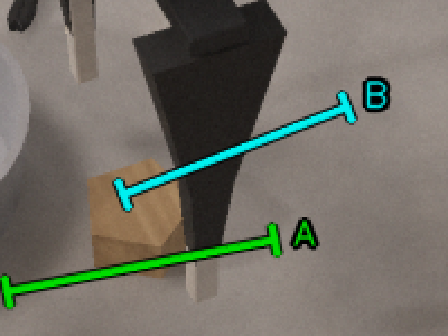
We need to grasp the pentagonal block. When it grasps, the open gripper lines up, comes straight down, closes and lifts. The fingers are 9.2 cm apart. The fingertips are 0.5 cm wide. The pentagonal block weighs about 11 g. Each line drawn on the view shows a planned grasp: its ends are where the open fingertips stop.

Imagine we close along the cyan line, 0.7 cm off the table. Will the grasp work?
No
